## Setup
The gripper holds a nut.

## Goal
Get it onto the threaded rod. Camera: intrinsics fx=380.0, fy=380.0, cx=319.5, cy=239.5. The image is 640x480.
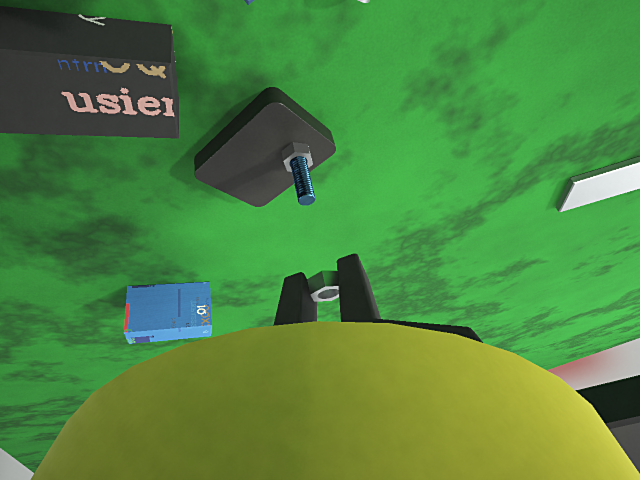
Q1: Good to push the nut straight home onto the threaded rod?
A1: Yes. It's lined up and straight, so push it straight on.
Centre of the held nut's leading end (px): [324, 278]
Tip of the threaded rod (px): [306, 200]
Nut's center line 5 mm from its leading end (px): [328, 293]
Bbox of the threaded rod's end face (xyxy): [298, 194, 315, 206]
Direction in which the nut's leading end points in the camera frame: [-0.19, -0.83, 0.52]
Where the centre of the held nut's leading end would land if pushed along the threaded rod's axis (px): [307, 200]
